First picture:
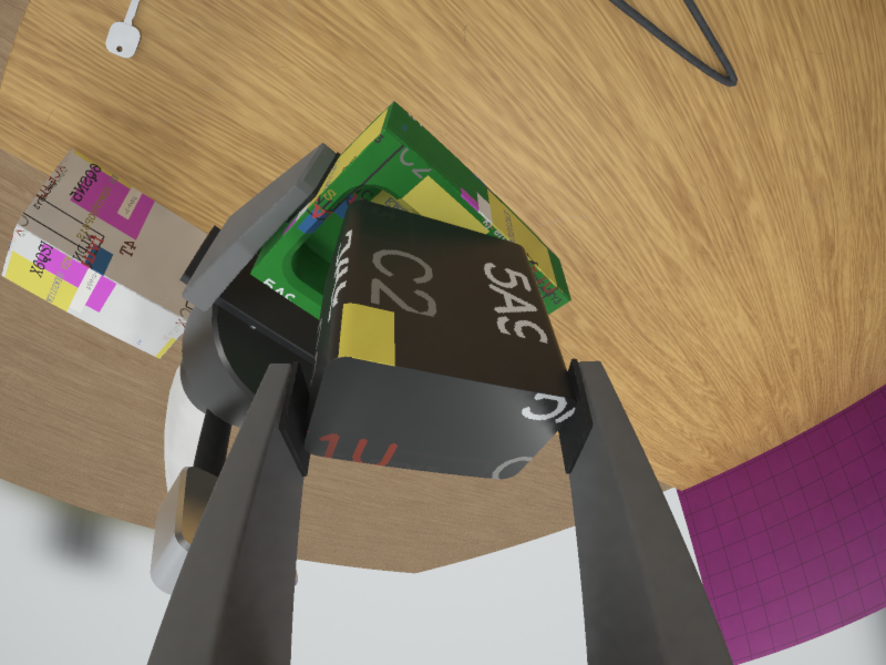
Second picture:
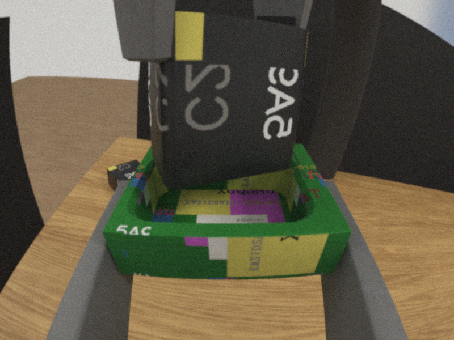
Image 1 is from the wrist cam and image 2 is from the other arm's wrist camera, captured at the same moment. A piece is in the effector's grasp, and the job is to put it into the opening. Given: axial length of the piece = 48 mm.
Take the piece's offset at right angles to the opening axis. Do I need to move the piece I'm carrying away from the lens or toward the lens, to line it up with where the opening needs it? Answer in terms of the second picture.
I need to move it toward the lens.
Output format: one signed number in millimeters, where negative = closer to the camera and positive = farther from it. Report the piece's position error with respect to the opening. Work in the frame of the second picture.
10
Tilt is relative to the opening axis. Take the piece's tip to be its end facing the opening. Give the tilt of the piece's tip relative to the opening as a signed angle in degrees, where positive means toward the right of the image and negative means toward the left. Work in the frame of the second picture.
-3°
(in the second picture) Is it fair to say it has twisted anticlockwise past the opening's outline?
Yes
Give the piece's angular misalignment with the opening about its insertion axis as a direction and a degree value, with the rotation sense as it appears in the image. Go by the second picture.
anticlockwise 25 deg
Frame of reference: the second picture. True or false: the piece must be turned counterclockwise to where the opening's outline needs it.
False
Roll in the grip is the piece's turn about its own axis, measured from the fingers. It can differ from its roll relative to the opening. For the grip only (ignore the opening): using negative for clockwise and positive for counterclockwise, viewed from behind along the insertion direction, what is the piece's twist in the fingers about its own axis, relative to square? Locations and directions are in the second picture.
-21°
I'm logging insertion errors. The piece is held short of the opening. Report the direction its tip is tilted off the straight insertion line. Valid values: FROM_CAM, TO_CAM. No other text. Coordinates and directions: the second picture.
TO_CAM
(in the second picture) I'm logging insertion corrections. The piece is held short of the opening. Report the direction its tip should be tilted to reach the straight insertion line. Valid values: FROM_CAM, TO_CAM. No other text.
FROM_CAM
